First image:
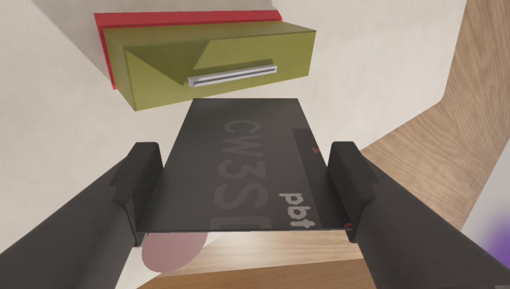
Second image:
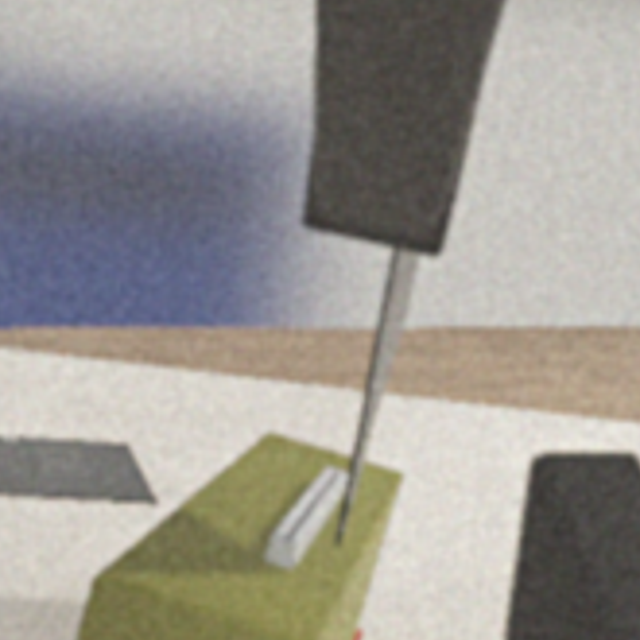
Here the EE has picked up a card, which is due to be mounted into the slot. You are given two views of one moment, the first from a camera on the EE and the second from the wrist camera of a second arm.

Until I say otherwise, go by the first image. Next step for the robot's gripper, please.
Swing the card's back end 17 degrees up in the image and 31 degrees away from the camera, pivoting on its tip. Twist it 3 degrees clockwise, as seen from its back end. Shift the card 9 mm up in the image and 2 mm away from the camera. Then slide it straight in.
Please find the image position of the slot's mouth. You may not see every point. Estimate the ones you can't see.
(238, 75)
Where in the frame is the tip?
(245, 98)
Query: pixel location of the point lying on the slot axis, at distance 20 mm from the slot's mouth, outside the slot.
(259, 87)
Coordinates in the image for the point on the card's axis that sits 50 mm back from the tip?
(246, 151)
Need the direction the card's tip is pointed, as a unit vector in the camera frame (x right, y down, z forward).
[-0.03, -0.53, 0.85]
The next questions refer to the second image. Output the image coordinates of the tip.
(373, 419)
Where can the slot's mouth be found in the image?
(314, 502)
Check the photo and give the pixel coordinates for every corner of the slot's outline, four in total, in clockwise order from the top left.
(333, 471), (340, 474), (292, 539), (283, 536)
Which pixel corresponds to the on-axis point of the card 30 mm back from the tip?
(404, 272)
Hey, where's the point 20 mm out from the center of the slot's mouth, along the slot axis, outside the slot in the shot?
(348, 387)
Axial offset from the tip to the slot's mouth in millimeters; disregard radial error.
17 mm
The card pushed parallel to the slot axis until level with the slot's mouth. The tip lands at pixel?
(343, 521)
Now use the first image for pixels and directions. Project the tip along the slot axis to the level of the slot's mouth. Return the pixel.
(228, 87)
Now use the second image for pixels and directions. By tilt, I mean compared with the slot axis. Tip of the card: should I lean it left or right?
Left.
